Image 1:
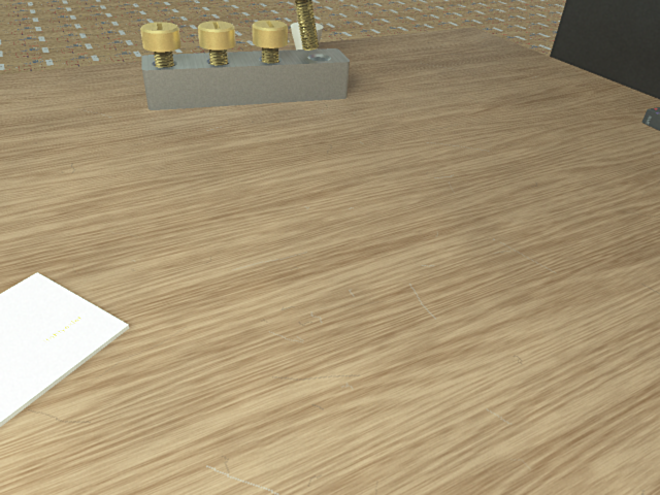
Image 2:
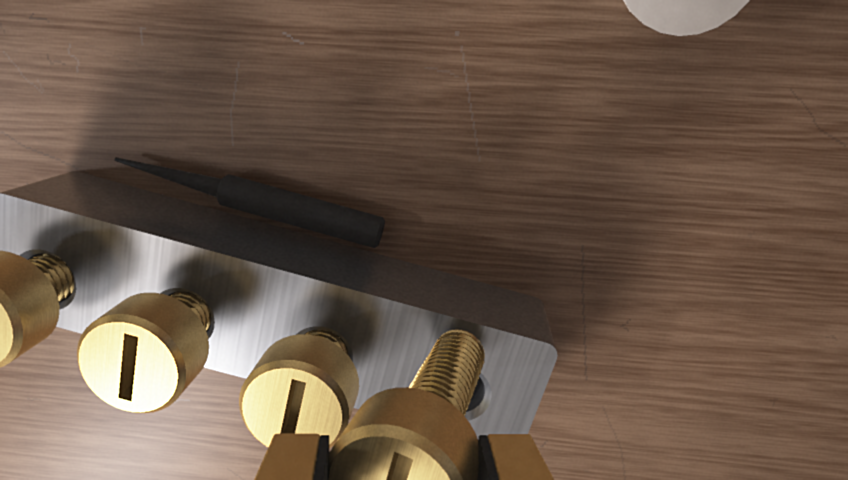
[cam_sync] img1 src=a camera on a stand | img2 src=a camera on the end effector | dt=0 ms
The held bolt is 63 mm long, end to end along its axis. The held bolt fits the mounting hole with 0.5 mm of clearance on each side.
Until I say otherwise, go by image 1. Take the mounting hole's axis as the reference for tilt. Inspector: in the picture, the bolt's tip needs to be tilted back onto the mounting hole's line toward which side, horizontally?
Left
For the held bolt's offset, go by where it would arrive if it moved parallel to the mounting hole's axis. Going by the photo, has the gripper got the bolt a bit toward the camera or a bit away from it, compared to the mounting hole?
A bit away from the camera, 14.9 mm.
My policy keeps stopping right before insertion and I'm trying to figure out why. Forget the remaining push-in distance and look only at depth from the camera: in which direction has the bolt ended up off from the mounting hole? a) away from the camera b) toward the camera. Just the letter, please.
a
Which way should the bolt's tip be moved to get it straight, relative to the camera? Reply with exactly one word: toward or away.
toward
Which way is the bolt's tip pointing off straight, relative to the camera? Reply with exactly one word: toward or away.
away
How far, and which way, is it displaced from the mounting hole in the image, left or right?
8.4 mm left
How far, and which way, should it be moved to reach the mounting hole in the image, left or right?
8.4 mm right
